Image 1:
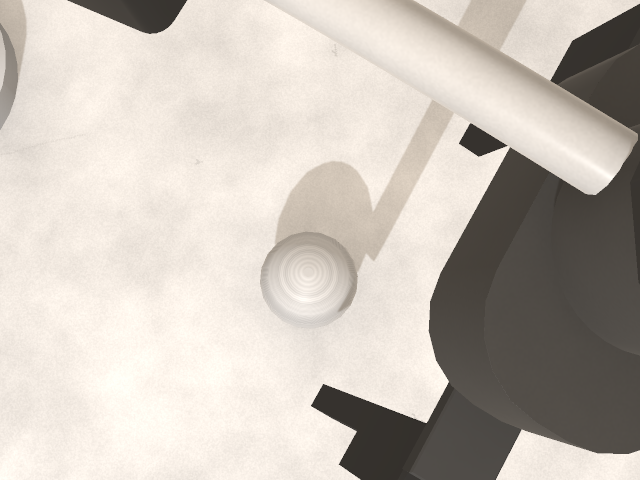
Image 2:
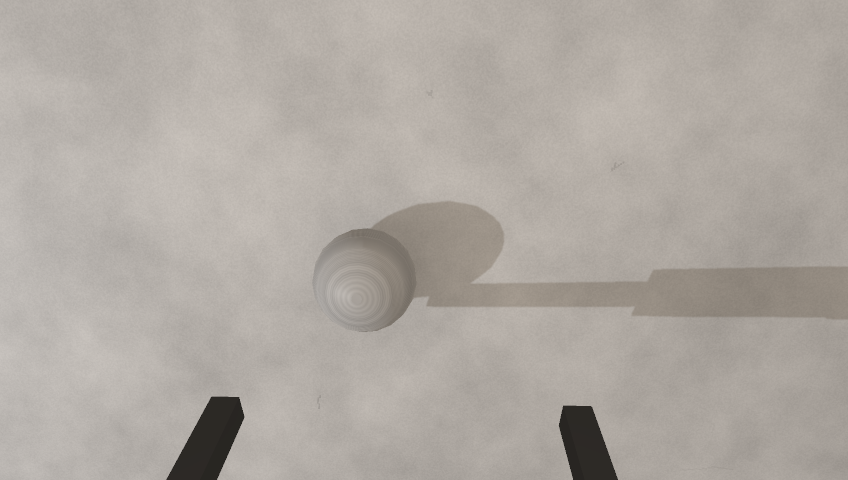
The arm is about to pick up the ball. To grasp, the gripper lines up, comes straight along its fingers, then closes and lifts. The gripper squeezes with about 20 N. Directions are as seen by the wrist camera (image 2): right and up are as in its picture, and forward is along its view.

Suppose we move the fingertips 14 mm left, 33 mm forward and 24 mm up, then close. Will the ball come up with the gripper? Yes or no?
No

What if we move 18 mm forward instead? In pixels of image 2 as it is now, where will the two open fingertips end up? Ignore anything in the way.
[261, 388] and [545, 395]

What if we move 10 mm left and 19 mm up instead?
[212, 346] and [530, 354]

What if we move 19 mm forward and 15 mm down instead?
[262, 429] and [545, 437]

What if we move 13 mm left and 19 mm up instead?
[203, 346] and [520, 354]

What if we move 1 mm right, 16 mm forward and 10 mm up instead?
[263, 363] and [550, 370]

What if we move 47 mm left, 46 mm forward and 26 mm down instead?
[176, 427] and [418, 434]
